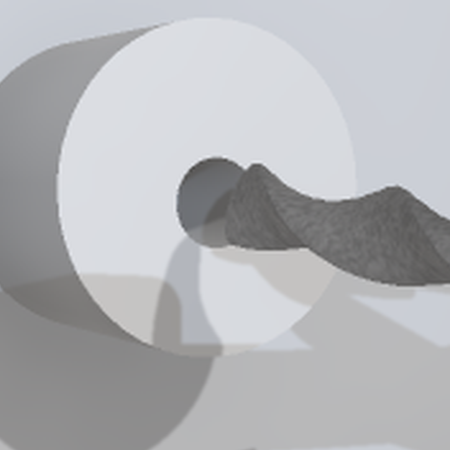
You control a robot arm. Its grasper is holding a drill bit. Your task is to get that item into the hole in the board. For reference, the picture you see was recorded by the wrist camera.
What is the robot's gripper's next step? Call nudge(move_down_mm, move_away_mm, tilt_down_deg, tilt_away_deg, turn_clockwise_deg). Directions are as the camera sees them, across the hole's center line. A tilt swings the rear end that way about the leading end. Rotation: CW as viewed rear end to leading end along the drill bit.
nudge(0.0, 4.8, -5, -4, 0)

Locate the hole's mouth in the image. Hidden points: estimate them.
(216, 202)

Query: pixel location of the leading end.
(245, 204)

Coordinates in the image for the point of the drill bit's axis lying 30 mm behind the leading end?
(412, 239)

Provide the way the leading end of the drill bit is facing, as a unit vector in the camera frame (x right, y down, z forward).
[-0.56, -0.15, 0.82]

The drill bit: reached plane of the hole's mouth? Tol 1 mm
No

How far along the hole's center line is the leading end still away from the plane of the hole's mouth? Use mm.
15.5 mm

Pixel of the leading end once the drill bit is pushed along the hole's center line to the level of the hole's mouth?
(183, 200)

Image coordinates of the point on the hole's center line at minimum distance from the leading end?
(280, 206)
